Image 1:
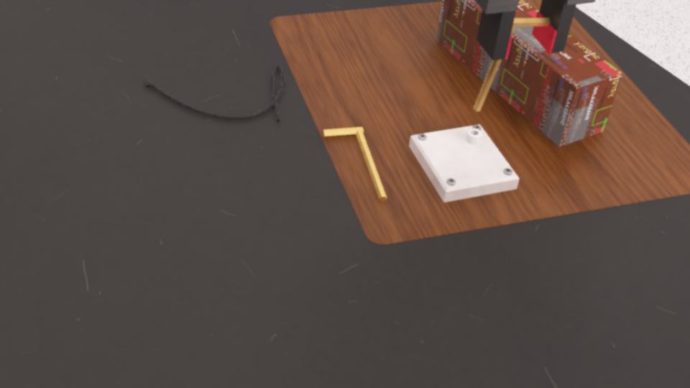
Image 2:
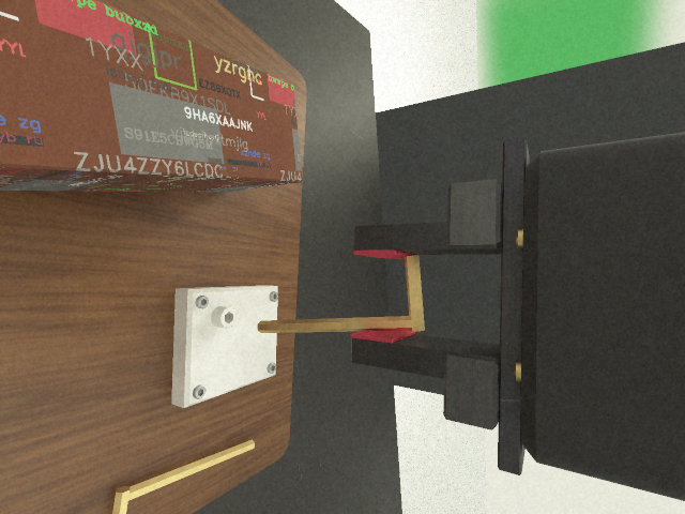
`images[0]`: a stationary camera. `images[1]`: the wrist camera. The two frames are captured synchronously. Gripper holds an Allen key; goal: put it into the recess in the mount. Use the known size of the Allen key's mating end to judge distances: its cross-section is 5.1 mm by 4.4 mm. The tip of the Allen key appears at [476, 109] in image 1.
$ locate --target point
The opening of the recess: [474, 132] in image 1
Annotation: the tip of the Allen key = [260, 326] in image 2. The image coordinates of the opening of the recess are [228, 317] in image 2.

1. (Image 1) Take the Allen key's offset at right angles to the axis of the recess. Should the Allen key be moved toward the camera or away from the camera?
away from the camera
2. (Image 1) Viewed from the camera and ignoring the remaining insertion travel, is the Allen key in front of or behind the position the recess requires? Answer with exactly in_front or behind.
in_front
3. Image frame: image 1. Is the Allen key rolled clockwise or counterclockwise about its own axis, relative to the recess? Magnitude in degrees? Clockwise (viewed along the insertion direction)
Can't tell exactly from this view: probably between 15° clockwise and 13° counterclockwise. I'd look again from closer, or from another side.
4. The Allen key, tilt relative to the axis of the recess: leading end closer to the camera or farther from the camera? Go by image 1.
farther
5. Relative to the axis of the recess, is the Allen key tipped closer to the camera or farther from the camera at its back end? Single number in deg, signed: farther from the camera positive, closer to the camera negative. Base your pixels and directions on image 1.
-2
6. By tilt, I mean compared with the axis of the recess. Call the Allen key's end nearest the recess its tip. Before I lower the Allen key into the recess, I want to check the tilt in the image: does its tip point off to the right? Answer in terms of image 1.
No
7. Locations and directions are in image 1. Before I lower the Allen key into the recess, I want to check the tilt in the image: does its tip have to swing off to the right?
Yes
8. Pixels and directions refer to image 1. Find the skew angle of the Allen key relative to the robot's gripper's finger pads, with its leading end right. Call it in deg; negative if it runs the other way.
-6
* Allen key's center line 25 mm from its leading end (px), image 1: [489, 78]
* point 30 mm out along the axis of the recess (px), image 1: [482, 93]
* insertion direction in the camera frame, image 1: [-0.07, 0.75, 0.66]
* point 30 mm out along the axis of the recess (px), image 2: [280, 324]
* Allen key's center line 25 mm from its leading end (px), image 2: [312, 325]
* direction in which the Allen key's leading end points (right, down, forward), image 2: [-0.92, 0.09, 0.39]
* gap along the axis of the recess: 18.8 mm
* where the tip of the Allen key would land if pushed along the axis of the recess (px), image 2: [229, 322]
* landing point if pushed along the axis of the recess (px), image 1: [471, 133]
